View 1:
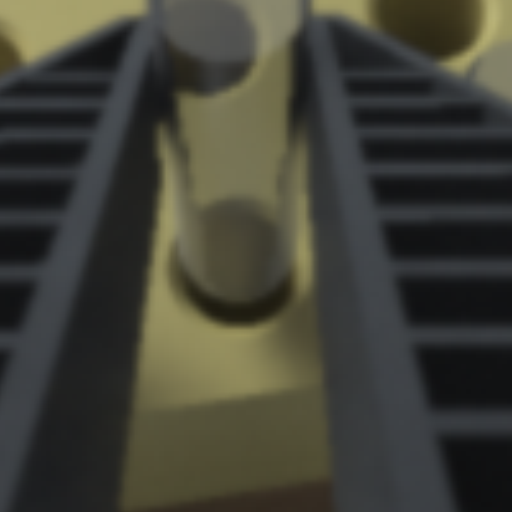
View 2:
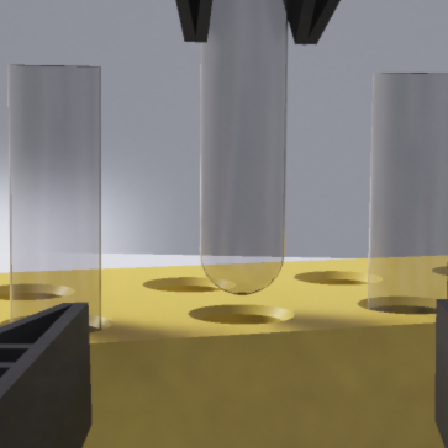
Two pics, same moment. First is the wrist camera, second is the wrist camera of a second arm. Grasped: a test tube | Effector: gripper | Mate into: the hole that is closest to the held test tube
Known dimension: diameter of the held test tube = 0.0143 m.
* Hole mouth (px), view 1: (238, 265)
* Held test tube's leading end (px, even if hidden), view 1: (238, 257)
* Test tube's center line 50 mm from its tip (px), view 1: (232, 97)
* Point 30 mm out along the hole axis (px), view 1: (236, 181)
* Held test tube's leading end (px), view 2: (241, 293)
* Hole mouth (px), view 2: (241, 313)
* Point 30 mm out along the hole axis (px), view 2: (243, 136)
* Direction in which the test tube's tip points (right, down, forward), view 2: [-0.01, 0.99, 0.11]
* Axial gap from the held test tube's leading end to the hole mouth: 3.4 mm
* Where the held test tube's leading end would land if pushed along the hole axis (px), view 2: (241, 313)
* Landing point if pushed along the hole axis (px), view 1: (239, 265)
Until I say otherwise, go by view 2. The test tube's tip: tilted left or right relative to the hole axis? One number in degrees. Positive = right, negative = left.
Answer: 0
